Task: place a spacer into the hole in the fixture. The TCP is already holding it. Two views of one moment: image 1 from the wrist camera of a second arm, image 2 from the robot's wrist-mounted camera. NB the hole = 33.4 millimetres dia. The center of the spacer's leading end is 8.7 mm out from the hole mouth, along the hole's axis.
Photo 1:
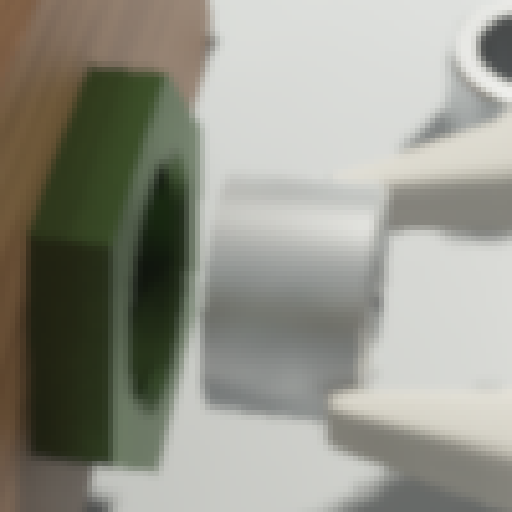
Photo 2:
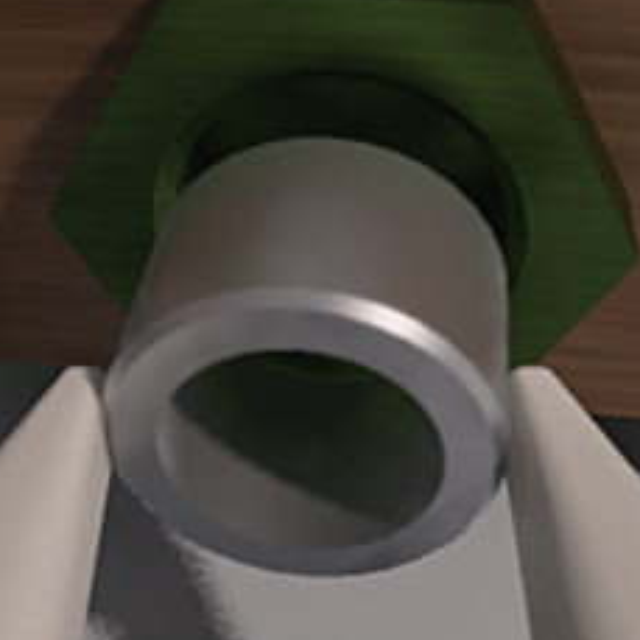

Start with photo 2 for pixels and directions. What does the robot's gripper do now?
It's lined up and straight, so slide it straight in.
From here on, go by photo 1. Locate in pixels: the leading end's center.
(223, 290)
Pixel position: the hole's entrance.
(161, 283)
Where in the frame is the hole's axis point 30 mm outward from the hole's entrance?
(377, 306)
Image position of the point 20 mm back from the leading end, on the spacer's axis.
(368, 304)
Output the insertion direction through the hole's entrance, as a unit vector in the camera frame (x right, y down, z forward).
[-0.99, -0.09, 0.11]
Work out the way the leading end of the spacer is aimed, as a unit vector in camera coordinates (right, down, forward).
[-0.99, -0.09, 0.10]
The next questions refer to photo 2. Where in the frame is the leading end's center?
(328, 290)
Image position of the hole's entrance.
(337, 236)
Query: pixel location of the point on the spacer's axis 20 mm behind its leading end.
(302, 445)
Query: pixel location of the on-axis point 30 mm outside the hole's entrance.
(297, 457)
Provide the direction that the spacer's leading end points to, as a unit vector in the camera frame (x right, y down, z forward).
[0.14, -0.67, 0.73]
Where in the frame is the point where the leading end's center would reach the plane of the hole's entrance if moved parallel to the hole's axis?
(337, 235)
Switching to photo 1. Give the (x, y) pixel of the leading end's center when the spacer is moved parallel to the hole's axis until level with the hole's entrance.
(161, 283)
